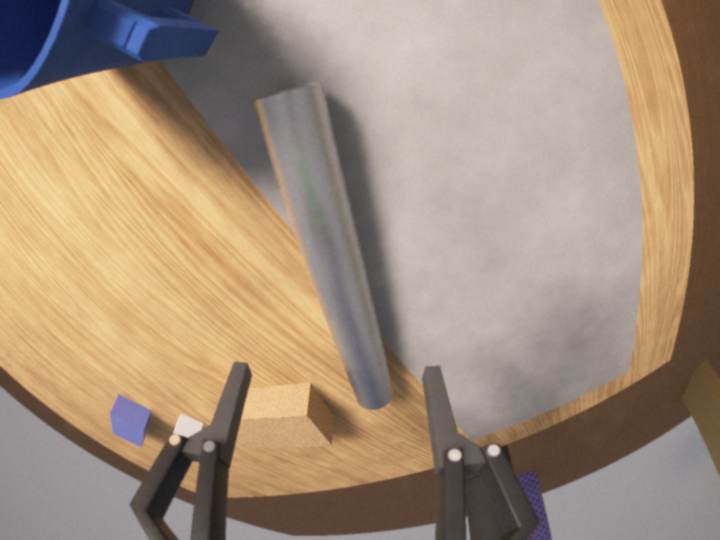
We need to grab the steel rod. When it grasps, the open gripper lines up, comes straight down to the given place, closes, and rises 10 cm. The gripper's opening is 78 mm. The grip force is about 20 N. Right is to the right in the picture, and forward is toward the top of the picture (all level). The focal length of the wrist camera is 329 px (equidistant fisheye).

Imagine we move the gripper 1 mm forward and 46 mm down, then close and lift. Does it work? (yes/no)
no

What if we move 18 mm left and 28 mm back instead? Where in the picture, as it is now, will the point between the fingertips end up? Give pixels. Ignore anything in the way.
(304, 403)

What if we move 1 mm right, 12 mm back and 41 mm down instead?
(341, 326)
